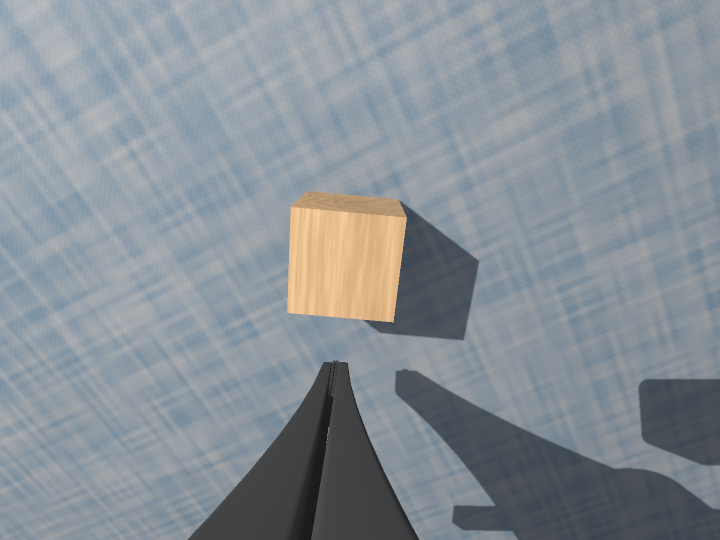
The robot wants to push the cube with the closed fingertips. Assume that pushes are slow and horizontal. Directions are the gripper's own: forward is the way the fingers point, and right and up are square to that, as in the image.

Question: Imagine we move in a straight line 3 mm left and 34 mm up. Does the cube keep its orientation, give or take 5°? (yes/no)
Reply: no

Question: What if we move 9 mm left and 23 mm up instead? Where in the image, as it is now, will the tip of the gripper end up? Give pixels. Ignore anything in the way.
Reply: (305, 309)

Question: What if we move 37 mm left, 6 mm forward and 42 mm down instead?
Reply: (239, 465)

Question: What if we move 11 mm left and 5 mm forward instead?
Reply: (302, 365)

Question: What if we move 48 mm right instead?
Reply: (489, 376)
